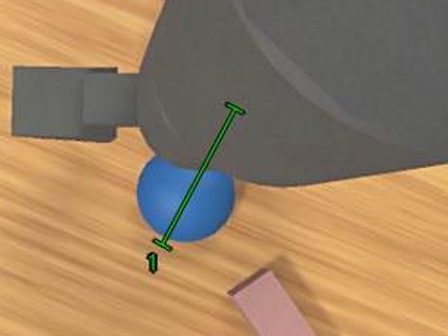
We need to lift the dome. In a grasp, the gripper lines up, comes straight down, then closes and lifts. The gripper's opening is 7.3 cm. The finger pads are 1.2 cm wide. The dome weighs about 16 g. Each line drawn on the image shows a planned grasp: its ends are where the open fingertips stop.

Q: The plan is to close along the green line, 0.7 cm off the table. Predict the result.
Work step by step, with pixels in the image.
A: Open fingertips: (162, 244) and (235, 108)
Way in: clear.
The fingers overlap it by 1.6 cm from their tips.
Width at the pads: 4.3 cm
Once gripped, the pads press on it about 20° from head-on.
Weight: about 16 g
Center of mass: (188, 192), 0.1 cm horizontally from the middle of where it's gripped
The pads can hold that.
Answer: It's held firmly, and lifts cleanly.
